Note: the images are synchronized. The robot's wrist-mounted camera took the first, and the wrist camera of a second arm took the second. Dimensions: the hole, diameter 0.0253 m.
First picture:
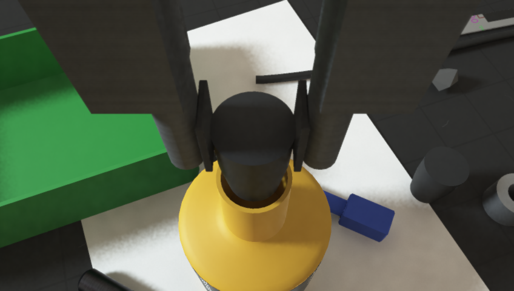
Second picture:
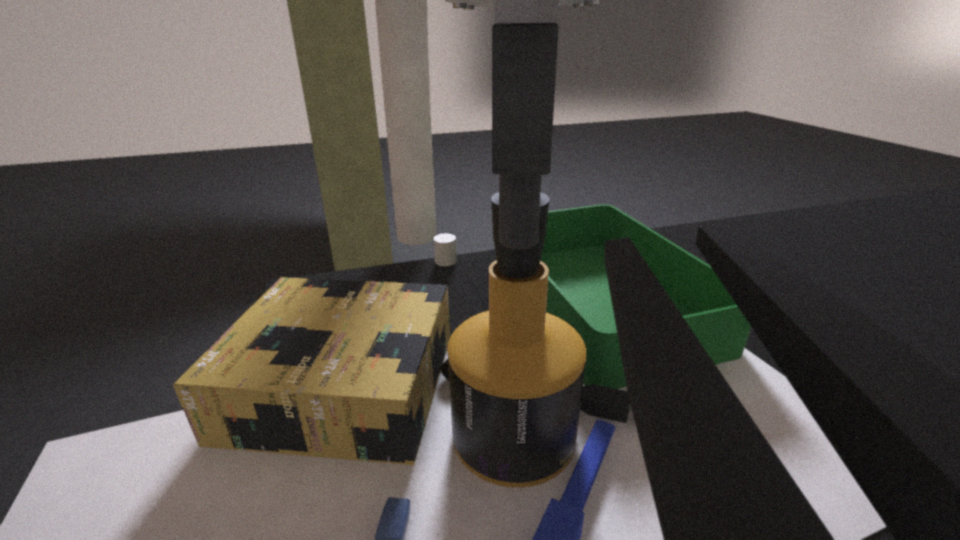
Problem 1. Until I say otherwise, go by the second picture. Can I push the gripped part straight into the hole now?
Yes. It's lined up and straight, so push it straight in.

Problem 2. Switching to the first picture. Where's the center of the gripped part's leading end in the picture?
(254, 177)

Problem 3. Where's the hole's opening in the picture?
(254, 176)

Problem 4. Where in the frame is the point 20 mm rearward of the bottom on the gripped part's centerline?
(253, 151)

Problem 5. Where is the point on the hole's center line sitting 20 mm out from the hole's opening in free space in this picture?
(253, 151)

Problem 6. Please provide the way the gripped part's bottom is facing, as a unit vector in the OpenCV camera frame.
[0.00, 0.49, 0.87]

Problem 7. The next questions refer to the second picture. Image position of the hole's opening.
(518, 269)

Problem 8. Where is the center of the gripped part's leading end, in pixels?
(518, 269)

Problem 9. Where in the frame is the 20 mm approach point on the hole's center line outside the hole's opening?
(519, 231)

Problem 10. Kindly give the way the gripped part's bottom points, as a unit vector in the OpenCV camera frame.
[0.01, 0.88, 0.47]

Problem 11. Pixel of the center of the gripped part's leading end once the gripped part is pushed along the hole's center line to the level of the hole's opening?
(518, 269)

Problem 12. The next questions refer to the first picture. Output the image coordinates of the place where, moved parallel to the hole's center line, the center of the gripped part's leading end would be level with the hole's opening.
(254, 177)

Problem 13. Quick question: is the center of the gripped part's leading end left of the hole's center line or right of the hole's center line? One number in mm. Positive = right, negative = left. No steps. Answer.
0.0
